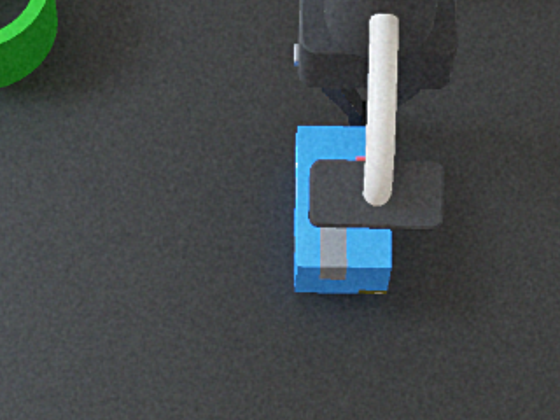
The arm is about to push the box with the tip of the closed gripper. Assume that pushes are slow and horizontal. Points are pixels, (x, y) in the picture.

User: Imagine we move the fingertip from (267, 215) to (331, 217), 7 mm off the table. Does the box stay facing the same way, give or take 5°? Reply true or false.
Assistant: true
